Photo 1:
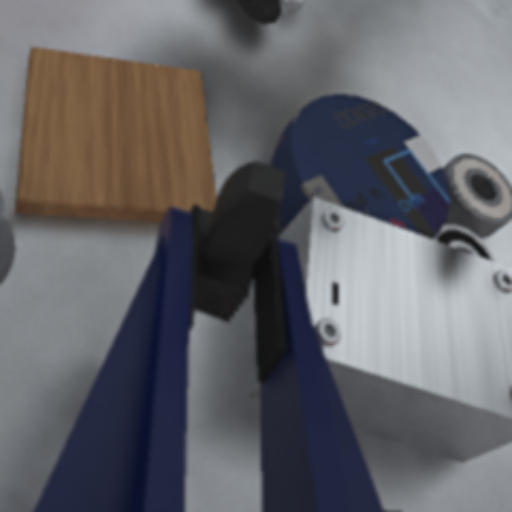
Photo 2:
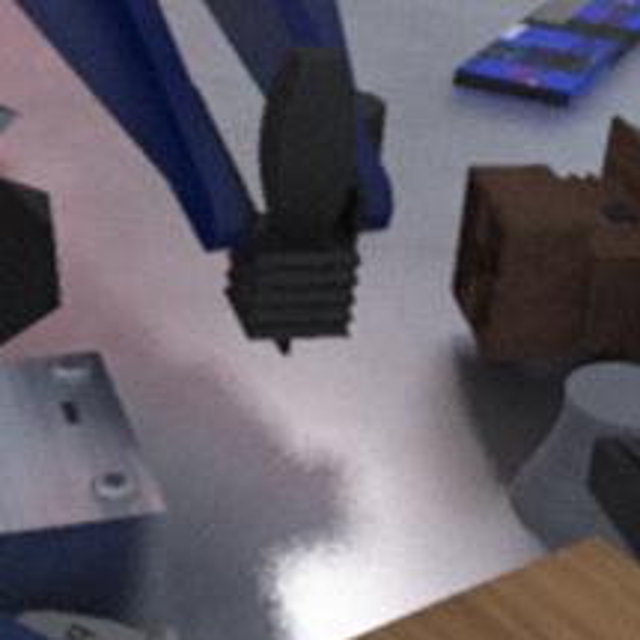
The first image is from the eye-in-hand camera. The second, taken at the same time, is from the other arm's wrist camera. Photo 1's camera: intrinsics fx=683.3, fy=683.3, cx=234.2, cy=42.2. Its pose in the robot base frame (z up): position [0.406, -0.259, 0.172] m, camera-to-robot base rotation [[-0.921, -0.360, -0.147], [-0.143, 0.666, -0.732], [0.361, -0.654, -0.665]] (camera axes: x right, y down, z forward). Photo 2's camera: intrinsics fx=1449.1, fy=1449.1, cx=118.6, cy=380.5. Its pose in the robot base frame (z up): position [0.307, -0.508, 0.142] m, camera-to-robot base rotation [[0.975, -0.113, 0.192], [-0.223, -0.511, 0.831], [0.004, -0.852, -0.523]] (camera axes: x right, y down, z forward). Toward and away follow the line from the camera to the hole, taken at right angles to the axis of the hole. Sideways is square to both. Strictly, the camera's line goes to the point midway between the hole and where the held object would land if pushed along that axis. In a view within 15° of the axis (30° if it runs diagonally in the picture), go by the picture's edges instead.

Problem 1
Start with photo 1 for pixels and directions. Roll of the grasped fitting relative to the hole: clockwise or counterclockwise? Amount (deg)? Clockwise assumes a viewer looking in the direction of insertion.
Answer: Can't tell exactly from this view: somewhere between 9° clockwise and 19° counterclockwise. I'd look again from closer, or from another side.

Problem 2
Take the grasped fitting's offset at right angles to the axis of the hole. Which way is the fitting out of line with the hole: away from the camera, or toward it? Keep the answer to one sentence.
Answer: It is out of line toward the camera.

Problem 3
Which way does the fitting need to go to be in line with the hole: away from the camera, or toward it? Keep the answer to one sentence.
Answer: It needs to go away from the camera.

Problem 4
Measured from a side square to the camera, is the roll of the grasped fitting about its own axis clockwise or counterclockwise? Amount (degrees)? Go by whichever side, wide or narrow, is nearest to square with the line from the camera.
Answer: Hard to tell from this view: probably between 1° clockwise and 27° counterclockwise. I'd look again from closer, or from another side.

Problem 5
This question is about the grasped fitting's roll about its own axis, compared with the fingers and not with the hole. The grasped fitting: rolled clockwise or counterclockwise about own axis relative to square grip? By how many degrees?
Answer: Hard to tell from this view: probably between 21° clockwise and 7° counterclockwise. I'd look again from closer, or from another side.

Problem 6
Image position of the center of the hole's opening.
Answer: (335, 293)

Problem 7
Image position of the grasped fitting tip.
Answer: (196, 288)

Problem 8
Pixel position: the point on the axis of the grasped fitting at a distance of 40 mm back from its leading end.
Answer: (257, 194)

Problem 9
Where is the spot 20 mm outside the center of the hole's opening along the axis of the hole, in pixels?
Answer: (377, 256)

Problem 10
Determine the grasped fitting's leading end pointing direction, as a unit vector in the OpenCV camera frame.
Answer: [-0.31, 0.67, 0.67]

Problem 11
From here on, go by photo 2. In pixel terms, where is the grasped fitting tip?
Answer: (281, 347)

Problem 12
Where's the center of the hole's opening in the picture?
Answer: (70, 412)

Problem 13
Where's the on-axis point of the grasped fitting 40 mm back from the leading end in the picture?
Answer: (313, 88)

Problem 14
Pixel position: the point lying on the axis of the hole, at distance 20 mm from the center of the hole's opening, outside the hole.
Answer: (68, 284)

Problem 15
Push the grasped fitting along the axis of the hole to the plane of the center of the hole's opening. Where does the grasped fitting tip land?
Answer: (280, 350)

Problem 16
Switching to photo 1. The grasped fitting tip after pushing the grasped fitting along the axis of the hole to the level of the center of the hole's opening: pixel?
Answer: (196, 289)

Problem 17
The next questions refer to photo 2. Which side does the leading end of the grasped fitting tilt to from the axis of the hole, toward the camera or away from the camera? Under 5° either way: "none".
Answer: none
